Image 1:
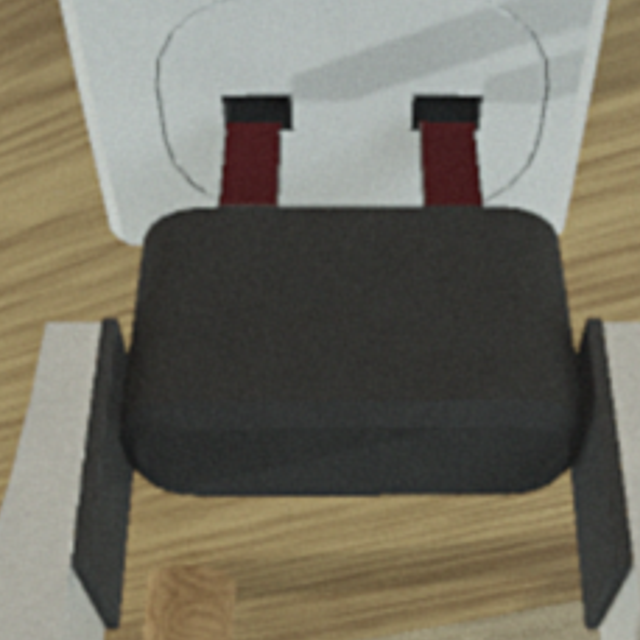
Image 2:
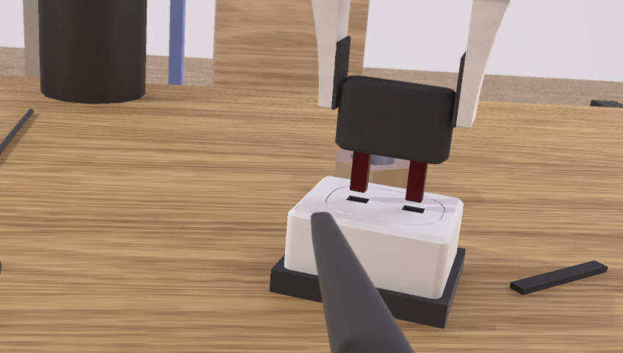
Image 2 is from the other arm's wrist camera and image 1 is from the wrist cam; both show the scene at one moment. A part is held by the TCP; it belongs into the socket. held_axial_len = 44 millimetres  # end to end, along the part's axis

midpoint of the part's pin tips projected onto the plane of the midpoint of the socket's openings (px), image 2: (384, 204)
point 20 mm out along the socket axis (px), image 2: (391, 154)
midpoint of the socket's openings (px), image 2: (385, 204)
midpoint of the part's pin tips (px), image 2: (385, 195)
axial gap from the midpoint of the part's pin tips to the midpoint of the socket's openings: 3.5 mm
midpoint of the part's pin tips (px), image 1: (350, 131)
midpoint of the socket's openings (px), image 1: (352, 112)
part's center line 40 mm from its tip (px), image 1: (352, 430)
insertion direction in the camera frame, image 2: [-0.08, 0.95, 0.32]
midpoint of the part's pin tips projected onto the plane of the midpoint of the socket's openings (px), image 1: (350, 111)
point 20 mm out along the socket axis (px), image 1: (352, 241)
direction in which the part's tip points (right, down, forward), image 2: [-0.08, 0.94, 0.32]
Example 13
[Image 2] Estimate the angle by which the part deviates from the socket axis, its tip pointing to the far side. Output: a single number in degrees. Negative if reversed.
0
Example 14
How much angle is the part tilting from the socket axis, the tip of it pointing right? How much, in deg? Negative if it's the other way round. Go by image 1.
0
